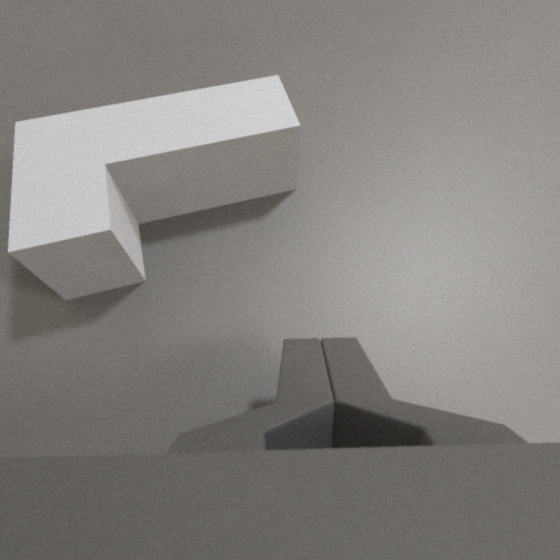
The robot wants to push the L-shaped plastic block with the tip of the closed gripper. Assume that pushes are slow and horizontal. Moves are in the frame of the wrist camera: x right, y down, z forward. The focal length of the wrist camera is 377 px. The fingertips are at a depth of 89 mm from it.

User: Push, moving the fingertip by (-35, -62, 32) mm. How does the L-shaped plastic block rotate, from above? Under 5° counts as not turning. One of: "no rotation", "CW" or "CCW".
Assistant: CCW
